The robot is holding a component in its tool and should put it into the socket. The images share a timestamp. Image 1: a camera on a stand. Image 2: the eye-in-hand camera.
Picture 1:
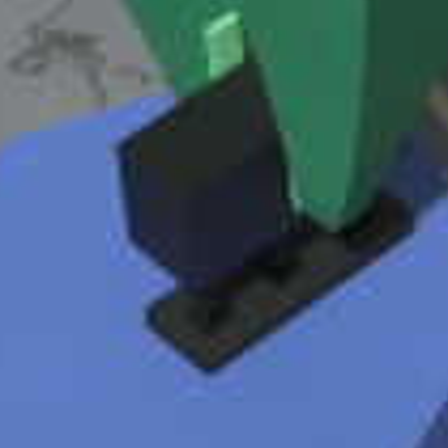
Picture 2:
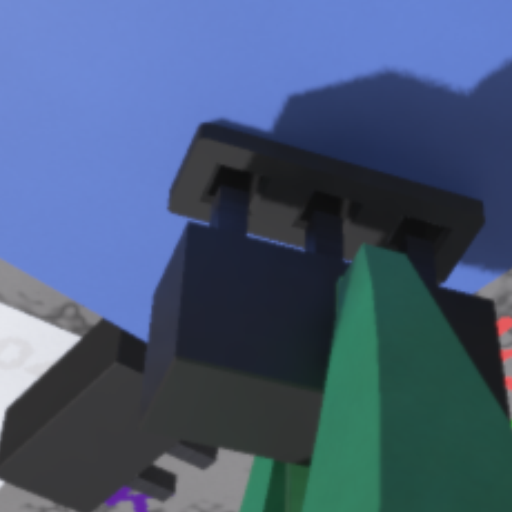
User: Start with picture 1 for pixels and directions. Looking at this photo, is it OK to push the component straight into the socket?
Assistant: Yes. It's lined up and straight, so push it straight in.

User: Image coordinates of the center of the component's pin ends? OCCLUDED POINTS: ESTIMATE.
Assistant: [275, 254]

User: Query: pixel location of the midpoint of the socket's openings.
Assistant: [280, 262]

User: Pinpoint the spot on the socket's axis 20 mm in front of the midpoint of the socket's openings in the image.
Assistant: [269, 158]

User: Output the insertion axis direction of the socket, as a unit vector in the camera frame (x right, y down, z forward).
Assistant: [0.05, 0.61, 0.79]

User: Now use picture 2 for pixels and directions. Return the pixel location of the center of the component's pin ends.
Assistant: [323, 223]

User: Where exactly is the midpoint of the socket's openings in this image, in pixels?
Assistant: [327, 215]

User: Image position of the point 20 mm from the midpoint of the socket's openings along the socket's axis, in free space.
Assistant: [327, 345]

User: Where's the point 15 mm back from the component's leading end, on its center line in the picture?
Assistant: [324, 321]

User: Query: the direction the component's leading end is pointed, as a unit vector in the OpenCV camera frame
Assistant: [-0.02, -0.63, 0.78]

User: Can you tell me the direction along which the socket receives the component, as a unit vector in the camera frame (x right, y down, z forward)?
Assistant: [-0.01, -0.62, 0.78]

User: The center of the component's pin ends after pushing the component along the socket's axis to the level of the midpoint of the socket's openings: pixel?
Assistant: [323, 212]

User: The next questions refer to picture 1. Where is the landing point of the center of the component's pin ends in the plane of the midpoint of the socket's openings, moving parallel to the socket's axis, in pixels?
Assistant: [276, 263]
